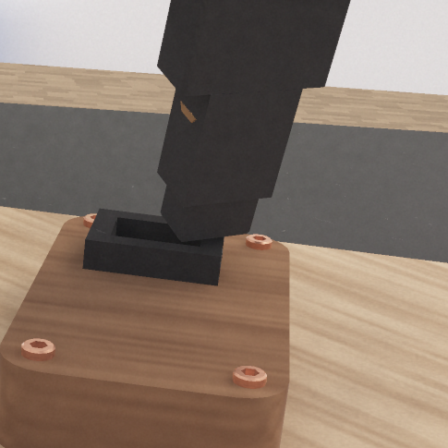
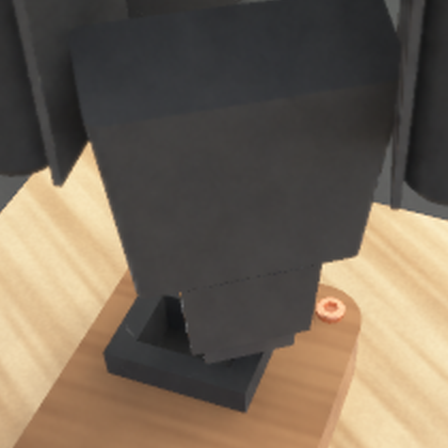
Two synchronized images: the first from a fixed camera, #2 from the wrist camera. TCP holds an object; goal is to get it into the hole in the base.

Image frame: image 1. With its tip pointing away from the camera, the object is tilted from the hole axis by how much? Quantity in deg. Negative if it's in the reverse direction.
+16
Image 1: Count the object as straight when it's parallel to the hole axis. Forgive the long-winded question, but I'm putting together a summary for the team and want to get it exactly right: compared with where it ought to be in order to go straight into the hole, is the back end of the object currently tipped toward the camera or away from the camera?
Toward
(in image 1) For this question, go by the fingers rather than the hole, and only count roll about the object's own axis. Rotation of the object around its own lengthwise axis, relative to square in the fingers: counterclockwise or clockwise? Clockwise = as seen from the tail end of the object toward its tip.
Counterclockwise
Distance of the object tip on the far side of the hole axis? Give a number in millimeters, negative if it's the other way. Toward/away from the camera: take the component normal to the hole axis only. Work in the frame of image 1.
+0.3
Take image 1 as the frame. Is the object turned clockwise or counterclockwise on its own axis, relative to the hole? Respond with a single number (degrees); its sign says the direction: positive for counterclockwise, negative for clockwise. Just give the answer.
+33
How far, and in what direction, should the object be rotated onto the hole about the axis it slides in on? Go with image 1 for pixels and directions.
33 degrees clockwise
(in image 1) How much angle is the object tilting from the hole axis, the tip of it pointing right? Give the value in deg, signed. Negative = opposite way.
-6
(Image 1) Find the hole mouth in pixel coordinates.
(158, 231)
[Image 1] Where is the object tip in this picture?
(204, 224)
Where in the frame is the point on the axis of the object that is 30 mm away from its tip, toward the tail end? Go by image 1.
(245, 64)
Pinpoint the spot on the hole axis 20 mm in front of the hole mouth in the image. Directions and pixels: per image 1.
(170, 113)
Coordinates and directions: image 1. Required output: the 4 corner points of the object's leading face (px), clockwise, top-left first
(161, 215), (226, 208), (246, 233), (181, 242)
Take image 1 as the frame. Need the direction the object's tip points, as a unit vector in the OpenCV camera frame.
[-0.20, 0.79, 0.58]
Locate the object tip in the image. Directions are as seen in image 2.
(244, 331)
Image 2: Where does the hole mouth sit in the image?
(195, 329)
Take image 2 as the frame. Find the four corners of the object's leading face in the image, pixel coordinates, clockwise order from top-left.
(197, 317), (278, 300), (290, 345), (207, 363)
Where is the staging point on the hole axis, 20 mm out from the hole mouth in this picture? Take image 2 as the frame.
(185, 233)
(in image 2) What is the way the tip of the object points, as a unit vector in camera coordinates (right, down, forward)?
[-0.09, 0.38, 0.92]
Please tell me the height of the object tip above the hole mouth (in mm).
2.0 mm
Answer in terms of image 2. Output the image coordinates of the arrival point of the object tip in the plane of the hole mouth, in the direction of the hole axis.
(244, 339)
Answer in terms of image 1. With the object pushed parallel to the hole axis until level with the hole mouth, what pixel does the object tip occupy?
(202, 236)
